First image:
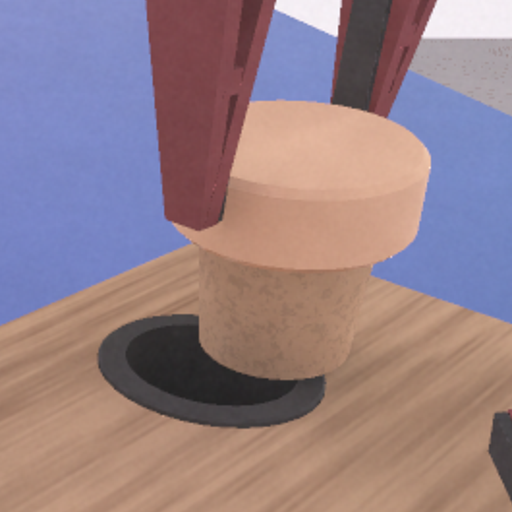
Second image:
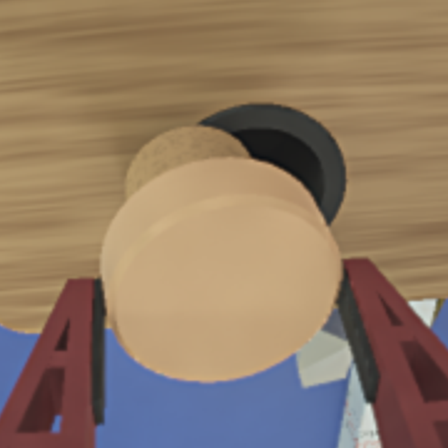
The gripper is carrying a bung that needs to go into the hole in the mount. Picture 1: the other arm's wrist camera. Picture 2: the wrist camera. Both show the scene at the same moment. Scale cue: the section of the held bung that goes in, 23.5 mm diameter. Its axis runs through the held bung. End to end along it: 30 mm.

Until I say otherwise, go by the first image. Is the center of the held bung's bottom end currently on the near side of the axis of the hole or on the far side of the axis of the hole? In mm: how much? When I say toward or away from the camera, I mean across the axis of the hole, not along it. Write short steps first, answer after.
The first image: leading end at (273, 339), hole at (211, 362)
The second image: leading end at (190, 183), hole at (255, 191)
Let g be the gap along the axis, d the offset away from the first image's camera, and s the offset to the right in the first image
s ≈ 7.9 mm
In the first image it looks 4.7 mm out along the axis: 0.89 g + 0.45 d - 0.01 s = 4.7
In the second image it looks -10.0 mm across the axis (right is positive): -0.96 d - 0.27 s = -10.0
Solving: g = 1.2 mm, d = 8.2 mm
Answer: 8.2 mm to the far side
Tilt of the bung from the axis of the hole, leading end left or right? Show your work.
Leading end at (273, 339)
20 mm back along its center line: (290, 210)
If it were straight, that would be at (299, 207)
The difference has a component of 8.4 px left
At about 7.58 px/mm, that's 8.4 / 7.58 = 1.1 mm
Its back end leans asin(1.1 / 20) = 3° that way, so its leading end points right
Answer: Right
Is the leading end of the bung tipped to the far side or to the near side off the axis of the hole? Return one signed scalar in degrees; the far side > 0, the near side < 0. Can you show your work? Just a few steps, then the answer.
If it were straight, the bung would be seen about 65° from end-on
It's seen about 60° from end-on
Its back end leans 65 - 60 = 5° to the near side, so its leading end points to the far side
Answer: 5
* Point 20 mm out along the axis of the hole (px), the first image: (234, 227)
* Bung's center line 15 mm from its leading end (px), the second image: (208, 237)
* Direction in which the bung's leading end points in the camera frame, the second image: [-0.07, -0.59, 0.80]
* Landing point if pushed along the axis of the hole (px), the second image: (189, 179)
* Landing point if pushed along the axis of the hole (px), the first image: (271, 347)
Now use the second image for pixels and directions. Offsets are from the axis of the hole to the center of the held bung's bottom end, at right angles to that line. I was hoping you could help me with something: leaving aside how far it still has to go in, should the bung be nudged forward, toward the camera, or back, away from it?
back
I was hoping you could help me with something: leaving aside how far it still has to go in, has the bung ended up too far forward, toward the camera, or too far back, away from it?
forward
